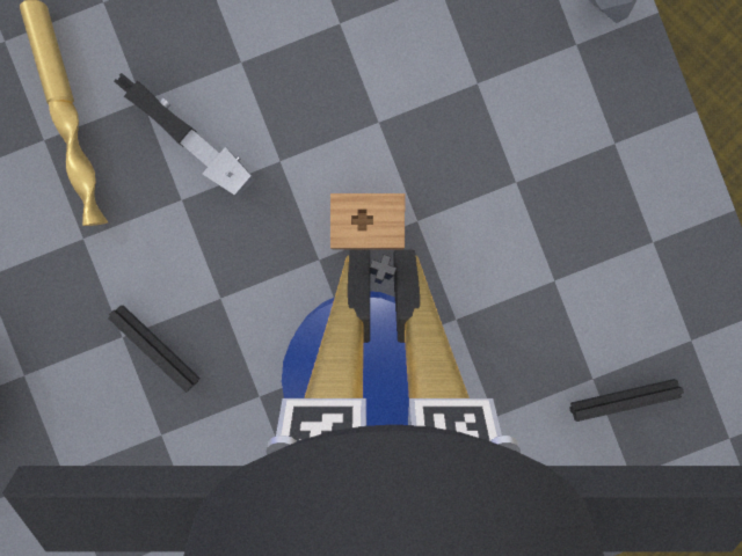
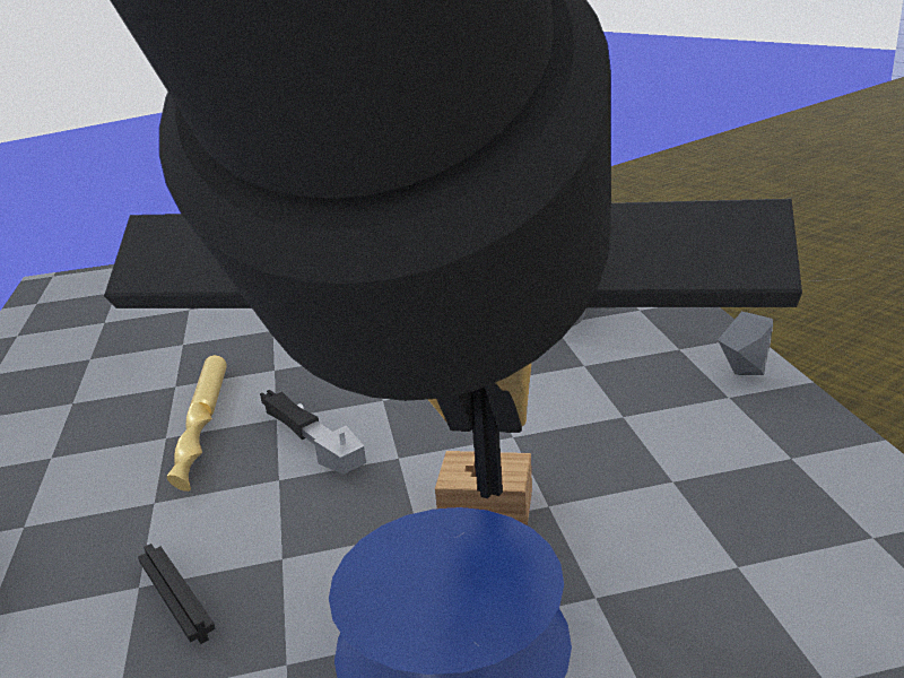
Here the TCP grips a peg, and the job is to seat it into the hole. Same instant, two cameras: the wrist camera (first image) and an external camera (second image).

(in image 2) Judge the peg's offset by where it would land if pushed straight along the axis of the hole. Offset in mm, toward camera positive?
20.3 mm

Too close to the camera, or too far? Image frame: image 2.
Too close.

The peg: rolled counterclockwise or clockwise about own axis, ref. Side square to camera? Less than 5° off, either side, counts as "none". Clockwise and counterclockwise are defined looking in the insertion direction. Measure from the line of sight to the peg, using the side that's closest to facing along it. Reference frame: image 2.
clockwise

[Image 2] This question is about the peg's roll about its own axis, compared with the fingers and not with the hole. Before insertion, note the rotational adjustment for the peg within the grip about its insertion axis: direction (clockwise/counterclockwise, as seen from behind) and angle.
Counterclockwise, 19°

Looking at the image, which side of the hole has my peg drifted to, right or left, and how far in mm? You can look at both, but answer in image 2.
Right, 3.1 mm

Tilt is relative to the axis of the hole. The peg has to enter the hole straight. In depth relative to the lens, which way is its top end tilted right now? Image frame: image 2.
Away from the lens

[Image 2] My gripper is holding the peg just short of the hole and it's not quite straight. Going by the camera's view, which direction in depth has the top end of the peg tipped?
Away from the camera

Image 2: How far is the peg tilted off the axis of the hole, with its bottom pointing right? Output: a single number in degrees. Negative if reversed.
0

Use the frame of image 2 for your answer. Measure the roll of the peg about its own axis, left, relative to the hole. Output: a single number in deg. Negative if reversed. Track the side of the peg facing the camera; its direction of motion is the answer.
19
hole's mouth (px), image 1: [362, 220]
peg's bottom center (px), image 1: [381, 273]
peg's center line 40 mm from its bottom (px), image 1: [383, 267]
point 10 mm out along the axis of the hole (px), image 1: [361, 217]
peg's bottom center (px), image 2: [490, 491]
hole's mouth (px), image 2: [477, 469]
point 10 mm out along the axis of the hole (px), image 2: [475, 441]
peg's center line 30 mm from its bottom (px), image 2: [483, 397]
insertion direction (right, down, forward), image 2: [0.08, 0.89, 0.44]
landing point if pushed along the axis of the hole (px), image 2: [491, 509]
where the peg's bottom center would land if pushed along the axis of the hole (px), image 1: [380, 273]
